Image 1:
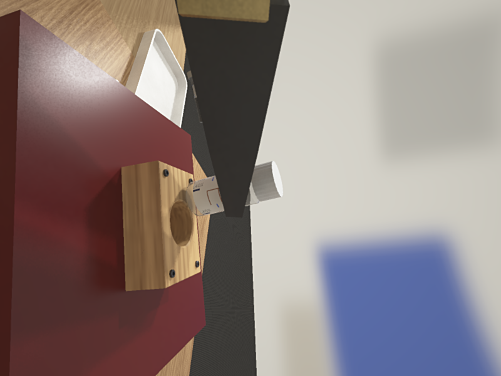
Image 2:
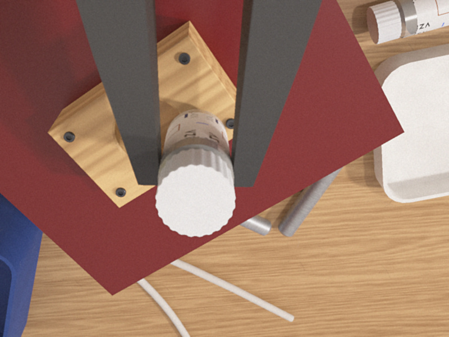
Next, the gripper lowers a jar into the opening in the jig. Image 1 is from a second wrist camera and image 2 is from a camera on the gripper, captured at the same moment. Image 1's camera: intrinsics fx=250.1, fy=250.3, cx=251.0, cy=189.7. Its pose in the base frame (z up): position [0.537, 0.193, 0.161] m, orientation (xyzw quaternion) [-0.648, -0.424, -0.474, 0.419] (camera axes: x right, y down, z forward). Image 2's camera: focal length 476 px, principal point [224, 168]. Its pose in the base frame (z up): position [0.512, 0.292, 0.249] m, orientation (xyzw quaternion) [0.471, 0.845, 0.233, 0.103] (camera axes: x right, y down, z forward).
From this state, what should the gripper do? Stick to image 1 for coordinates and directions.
Tilt the jar's tail end 5° down in the image and 6° away from the camera, pivoting on its leading end. Move the jar 13 mm down in the image and 11 mm toward the camera. Then push it straight in.
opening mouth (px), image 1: [182, 223]
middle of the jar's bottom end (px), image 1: [193, 199]
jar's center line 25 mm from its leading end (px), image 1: [231, 190]
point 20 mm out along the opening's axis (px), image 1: [216, 219]
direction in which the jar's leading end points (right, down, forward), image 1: [-0.93, 0.23, 0.29]
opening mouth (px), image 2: [150, 132]
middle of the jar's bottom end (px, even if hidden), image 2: [196, 136]
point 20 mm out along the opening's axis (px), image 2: [144, 159]
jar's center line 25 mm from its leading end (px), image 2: [196, 162]
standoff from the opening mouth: 3 mm
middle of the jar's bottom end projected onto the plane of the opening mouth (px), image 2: [196, 132]
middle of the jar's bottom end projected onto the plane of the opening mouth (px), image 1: [188, 200]
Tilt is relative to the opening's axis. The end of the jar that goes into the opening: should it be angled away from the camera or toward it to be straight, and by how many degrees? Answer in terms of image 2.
Toward the camera, 8°
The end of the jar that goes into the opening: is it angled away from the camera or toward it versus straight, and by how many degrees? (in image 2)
Away from the camera, 8°
